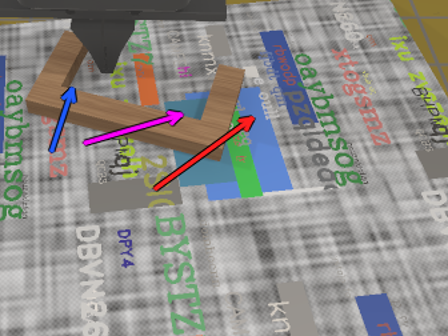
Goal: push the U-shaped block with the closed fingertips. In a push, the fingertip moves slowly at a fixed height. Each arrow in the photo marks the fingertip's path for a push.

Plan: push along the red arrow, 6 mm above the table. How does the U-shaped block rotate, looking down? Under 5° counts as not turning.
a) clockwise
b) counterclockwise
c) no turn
b
